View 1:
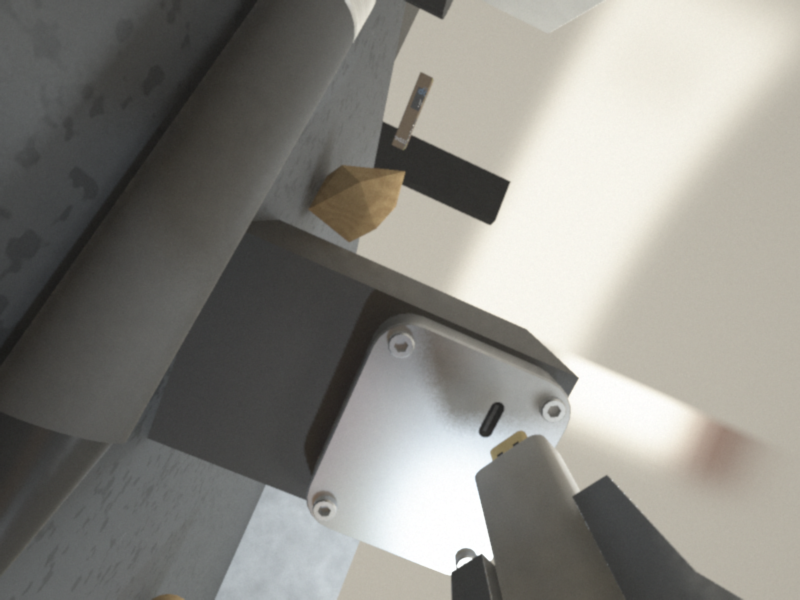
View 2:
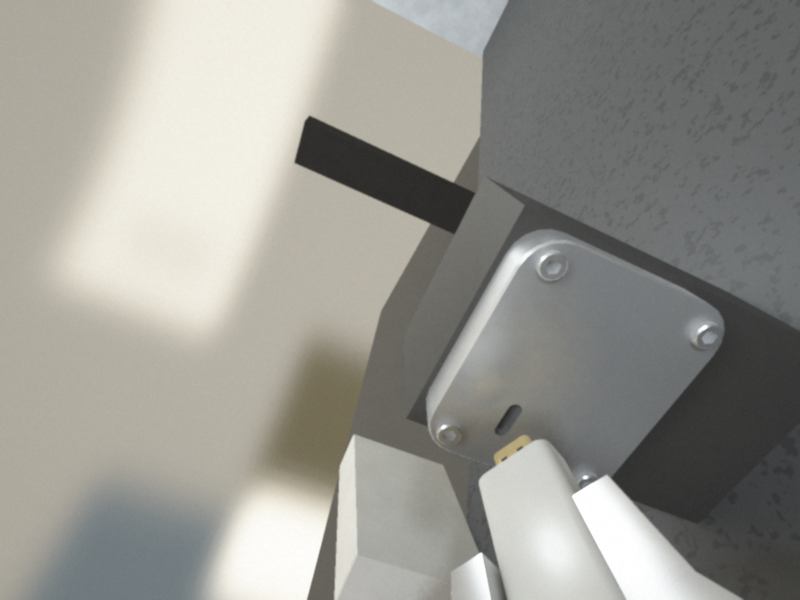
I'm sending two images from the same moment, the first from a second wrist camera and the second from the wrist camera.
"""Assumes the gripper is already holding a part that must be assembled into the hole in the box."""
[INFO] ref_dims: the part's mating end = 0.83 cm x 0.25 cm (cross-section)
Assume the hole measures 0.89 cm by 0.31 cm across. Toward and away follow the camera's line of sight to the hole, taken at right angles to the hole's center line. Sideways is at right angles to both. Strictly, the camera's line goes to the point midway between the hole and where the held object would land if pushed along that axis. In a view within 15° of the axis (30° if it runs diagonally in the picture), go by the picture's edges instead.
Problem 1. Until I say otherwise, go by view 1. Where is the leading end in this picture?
[507, 443]
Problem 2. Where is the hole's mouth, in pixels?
[491, 419]
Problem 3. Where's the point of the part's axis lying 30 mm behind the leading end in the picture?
[561, 582]
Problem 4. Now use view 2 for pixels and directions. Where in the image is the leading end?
[511, 447]
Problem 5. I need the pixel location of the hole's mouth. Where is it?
[508, 420]
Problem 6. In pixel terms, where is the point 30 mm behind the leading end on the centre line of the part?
[567, 588]
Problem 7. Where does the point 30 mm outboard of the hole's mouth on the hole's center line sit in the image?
[552, 546]
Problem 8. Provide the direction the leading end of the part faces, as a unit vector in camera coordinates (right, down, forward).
[0.00, -0.30, 0.95]
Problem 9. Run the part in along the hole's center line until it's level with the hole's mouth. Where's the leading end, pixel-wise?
[501, 418]
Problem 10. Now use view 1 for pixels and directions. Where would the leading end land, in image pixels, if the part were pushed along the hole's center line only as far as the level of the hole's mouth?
[497, 421]
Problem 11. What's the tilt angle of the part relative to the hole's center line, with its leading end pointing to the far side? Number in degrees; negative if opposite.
-5
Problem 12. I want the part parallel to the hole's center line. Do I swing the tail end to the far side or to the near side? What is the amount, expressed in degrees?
Near side, 5°
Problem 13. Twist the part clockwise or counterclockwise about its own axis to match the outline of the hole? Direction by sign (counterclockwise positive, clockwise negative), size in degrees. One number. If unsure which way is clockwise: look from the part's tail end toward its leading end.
26
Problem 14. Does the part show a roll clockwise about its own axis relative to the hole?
Yes
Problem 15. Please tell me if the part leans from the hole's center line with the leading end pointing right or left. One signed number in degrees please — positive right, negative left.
2
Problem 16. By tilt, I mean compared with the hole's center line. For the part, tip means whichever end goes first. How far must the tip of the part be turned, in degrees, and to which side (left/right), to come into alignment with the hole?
2 degrees, left
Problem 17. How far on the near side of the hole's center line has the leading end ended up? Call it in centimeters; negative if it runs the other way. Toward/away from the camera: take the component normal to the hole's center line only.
-0.10
